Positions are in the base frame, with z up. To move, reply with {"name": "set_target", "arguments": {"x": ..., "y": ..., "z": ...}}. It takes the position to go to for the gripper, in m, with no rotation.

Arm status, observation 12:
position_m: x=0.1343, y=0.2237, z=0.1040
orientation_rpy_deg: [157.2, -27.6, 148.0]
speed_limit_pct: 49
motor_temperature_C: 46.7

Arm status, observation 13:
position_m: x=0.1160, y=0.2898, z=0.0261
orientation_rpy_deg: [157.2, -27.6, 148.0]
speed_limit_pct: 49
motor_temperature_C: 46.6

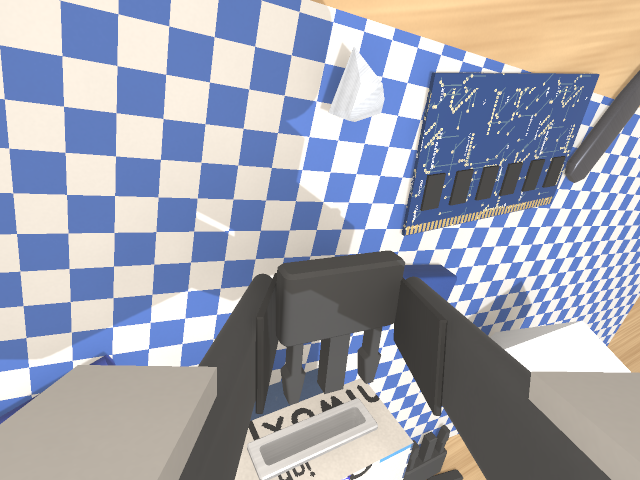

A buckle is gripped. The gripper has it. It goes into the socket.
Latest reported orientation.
[157.2, -27.6, 148.0]
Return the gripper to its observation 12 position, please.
{"name": "set_target", "arguments": {"x": 0.1343, "y": 0.2237, "z": 0.1040}}
